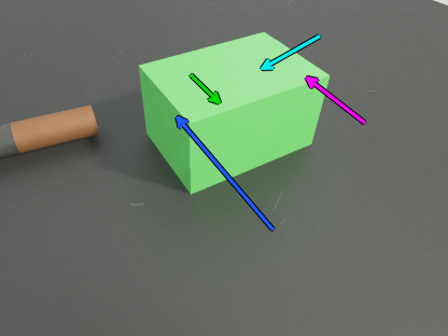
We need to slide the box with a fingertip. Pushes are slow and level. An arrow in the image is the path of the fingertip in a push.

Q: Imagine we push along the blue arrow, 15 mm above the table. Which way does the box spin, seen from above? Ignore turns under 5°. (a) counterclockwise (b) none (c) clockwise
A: c
